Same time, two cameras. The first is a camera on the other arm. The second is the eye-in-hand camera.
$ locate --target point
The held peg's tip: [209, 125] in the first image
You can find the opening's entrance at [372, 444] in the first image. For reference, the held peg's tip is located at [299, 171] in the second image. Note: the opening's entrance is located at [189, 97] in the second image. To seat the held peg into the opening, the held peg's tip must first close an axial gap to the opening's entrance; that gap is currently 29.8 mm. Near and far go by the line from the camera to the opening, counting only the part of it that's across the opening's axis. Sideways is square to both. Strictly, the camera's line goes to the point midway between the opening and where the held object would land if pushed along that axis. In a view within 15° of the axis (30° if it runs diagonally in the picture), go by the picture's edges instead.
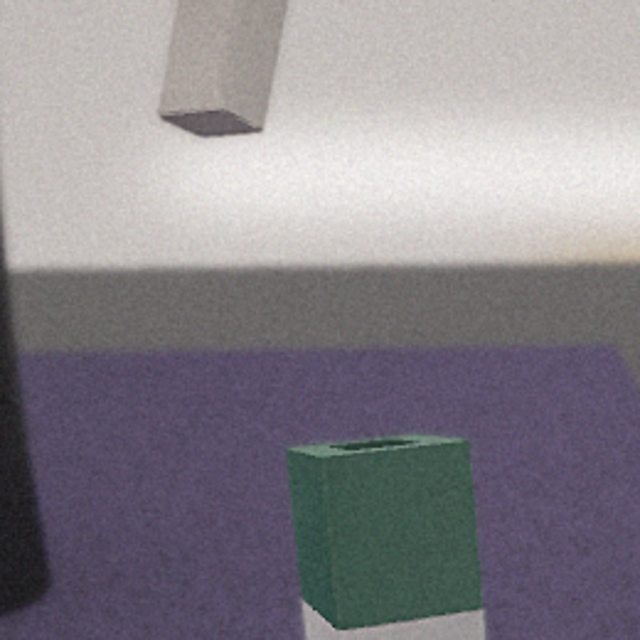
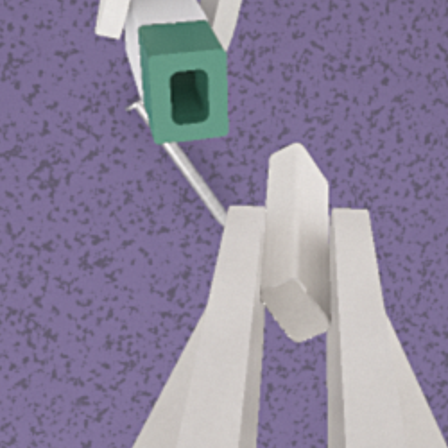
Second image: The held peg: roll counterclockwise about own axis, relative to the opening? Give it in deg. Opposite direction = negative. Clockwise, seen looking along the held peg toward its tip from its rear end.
32

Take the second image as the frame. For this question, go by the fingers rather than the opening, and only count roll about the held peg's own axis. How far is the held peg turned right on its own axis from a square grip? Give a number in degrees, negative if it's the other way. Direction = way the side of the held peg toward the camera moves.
-32

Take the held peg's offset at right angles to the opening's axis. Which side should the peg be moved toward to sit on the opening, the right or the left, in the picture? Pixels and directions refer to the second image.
left

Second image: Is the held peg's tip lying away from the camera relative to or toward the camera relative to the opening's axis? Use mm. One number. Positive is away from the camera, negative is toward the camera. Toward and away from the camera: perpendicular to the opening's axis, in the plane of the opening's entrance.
5.1

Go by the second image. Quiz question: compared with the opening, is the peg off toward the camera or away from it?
Away from it

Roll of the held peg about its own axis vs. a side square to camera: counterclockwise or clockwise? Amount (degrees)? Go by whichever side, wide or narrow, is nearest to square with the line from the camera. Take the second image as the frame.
counterclockwise, 32 deg
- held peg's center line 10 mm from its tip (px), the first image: [230, 11]
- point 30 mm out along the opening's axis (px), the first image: [341, 117]
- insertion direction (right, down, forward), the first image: [0.09, 0.98, 0.19]
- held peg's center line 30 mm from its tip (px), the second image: [295, 297]
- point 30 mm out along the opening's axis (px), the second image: [224, 179]
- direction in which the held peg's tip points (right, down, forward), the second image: [0.01, -0.48, 0.88]
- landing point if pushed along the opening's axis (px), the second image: [253, 92]
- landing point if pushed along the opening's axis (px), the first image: [247, 457]
